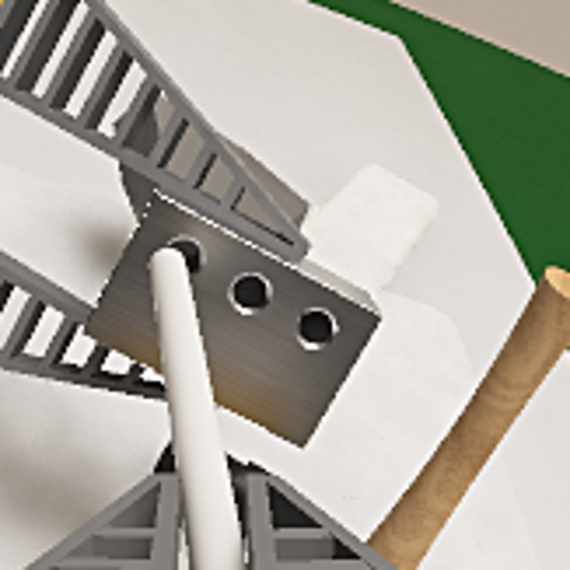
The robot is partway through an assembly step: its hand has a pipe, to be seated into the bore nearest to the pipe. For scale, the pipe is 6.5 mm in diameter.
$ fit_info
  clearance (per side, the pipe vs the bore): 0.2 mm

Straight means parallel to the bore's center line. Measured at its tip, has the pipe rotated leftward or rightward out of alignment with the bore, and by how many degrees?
Leftward, 6°

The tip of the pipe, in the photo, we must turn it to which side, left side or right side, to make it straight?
right

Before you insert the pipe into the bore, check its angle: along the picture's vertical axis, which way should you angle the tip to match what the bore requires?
Down

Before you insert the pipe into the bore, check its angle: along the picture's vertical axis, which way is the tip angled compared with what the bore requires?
Up

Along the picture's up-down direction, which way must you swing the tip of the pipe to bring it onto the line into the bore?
Downward

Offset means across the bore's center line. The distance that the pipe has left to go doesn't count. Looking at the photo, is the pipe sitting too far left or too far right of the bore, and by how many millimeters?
Too far left, 2.6 mm

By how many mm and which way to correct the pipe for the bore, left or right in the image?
2.6 mm right

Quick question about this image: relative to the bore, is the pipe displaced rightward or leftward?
It's displaced leftward.
